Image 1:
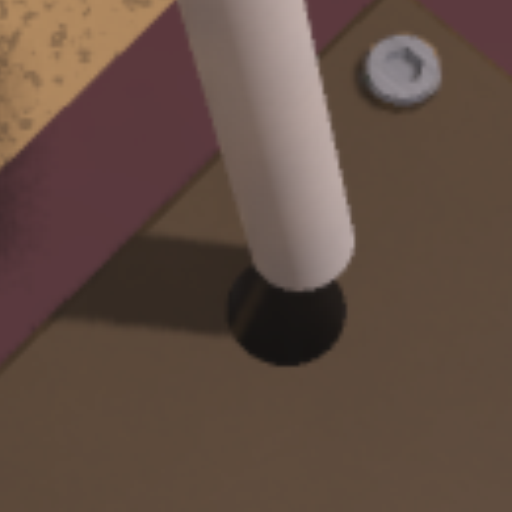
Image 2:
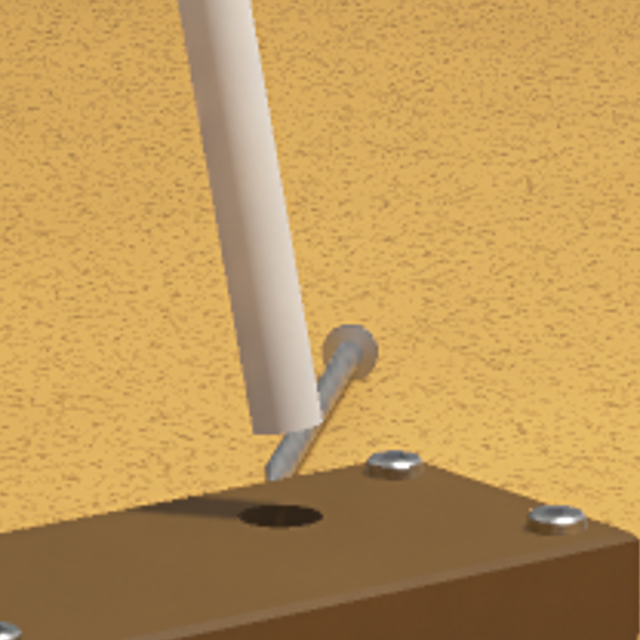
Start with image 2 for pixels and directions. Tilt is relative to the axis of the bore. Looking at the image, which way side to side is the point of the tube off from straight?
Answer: Right
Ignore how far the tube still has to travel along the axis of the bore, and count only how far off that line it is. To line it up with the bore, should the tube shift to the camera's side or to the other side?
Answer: the camera's side
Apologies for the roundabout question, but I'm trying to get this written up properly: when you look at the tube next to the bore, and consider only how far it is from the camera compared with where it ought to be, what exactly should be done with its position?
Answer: Move it closer to the camera
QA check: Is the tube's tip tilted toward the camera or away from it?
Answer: The tip is tilted 5.0° toward the camera.
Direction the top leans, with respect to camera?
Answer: Away from the camera.
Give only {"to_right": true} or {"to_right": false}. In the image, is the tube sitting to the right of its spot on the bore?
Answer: {"to_right": true}
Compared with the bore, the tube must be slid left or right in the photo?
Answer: Left
